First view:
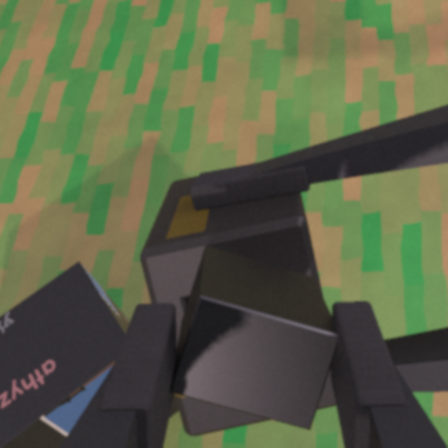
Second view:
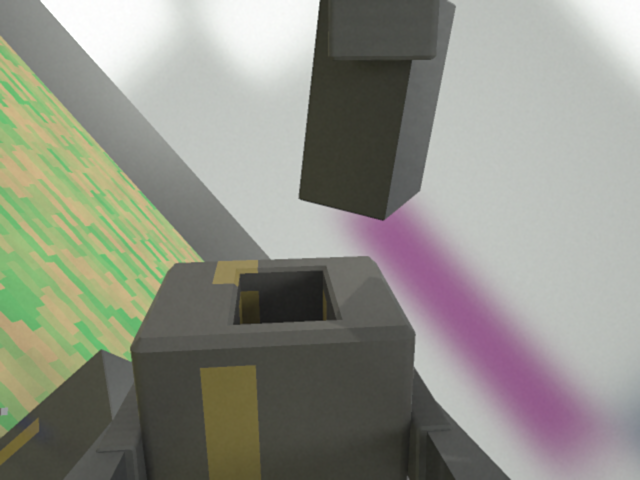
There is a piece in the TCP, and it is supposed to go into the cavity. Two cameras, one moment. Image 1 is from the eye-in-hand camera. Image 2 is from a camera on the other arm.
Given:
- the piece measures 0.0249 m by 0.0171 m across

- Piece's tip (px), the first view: (248, 297)
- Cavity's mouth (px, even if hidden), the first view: (247, 324)
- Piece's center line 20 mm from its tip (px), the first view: (251, 328)
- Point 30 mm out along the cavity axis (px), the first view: (245, 389)
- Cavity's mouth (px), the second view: (283, 291)
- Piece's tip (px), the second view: (363, 196)
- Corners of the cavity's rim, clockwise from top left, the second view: (239, 269), (322, 266), (337, 318), (232, 322)
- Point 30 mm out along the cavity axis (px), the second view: (279, 154)
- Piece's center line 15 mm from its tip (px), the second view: (374, 121)
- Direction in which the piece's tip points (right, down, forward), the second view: [-0.12, 0.93, 0.36]
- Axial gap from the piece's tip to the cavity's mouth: 21.8 mm
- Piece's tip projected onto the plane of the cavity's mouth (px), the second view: (361, 295)
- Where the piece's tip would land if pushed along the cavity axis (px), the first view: (249, 260)

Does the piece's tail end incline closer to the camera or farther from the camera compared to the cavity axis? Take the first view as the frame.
Closer

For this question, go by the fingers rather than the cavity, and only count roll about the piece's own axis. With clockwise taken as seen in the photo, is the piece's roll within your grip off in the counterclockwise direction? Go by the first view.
No

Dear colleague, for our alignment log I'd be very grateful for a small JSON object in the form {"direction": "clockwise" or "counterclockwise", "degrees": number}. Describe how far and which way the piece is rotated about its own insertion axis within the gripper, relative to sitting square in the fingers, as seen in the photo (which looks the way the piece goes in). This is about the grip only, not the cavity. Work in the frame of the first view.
{"direction": "clockwise", "degrees": 17}

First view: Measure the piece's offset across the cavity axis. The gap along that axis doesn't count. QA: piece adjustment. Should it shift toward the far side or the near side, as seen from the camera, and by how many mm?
Far side, 17.1 mm

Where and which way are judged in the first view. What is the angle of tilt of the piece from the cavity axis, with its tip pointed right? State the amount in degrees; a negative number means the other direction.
-2

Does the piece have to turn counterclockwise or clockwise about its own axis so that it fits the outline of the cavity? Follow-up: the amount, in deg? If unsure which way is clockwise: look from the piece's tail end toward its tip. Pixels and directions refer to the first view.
30° counterclockwise

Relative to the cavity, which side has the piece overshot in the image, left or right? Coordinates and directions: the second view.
Right

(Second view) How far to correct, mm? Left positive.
16.9 mm
